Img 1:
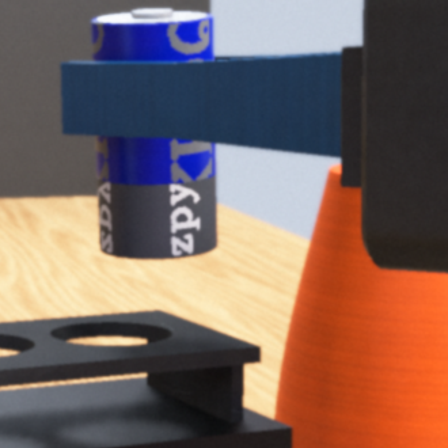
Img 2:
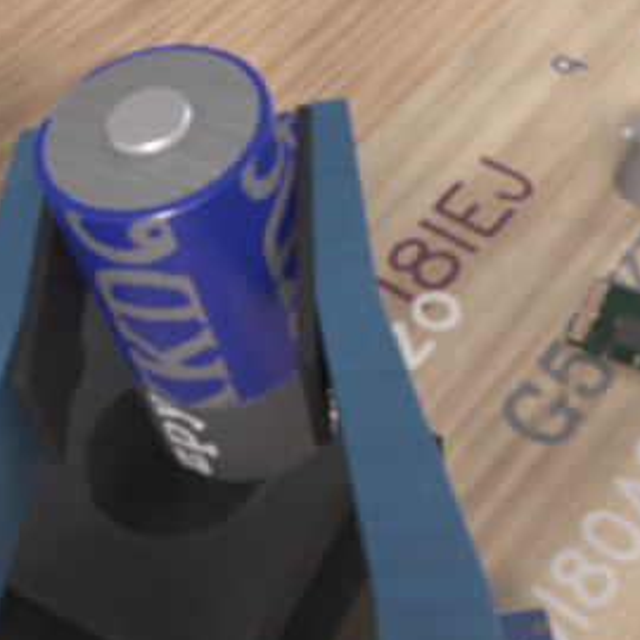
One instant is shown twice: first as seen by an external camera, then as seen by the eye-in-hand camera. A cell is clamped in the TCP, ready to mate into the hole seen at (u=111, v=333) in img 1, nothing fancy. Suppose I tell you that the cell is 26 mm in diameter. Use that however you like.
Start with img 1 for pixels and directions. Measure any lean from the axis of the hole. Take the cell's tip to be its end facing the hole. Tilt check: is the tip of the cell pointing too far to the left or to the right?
right

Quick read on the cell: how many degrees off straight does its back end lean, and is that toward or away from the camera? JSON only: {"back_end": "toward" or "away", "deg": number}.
{"back_end": "toward", "deg": 3}

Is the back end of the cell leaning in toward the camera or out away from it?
toward

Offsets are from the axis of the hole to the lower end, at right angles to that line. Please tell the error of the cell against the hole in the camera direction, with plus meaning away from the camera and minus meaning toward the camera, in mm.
+9.4 mm

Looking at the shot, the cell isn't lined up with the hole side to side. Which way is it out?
Right
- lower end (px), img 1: (158, 248)
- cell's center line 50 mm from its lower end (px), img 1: (152, 17)
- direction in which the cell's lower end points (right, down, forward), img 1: [0.04, 0.96, 0.29]
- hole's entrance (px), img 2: (175, 450)
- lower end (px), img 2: (252, 392)
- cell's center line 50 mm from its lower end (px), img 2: (150, 125)
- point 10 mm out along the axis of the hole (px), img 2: (162, 410)
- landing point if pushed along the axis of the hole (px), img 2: (270, 462)
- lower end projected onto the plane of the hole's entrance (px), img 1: (157, 325)

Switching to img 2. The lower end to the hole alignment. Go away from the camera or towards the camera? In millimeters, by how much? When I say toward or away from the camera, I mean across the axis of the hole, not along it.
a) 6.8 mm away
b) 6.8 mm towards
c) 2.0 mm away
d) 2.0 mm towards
a

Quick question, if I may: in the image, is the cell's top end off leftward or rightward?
It is off 4° leftward.

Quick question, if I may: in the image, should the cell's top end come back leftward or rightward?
It should come back 4° rightward.

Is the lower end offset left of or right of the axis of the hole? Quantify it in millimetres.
right, 12.1 mm
